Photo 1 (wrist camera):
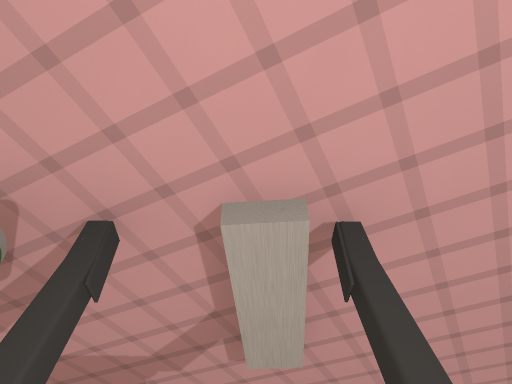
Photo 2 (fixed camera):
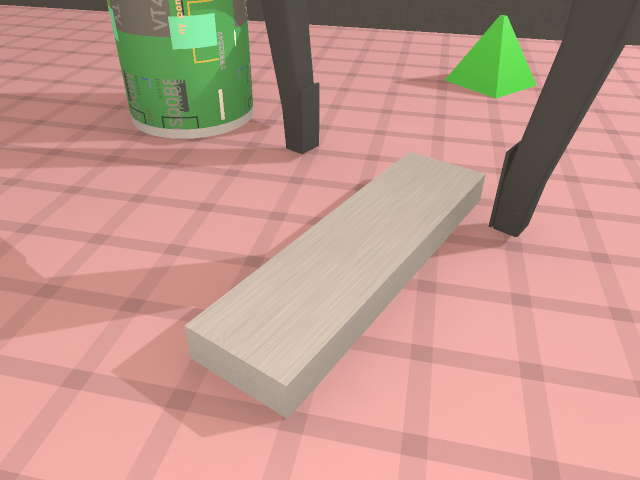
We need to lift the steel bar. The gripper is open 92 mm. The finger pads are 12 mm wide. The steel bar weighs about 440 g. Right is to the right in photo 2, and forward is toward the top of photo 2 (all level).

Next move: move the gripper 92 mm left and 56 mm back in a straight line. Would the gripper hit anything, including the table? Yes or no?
Yes
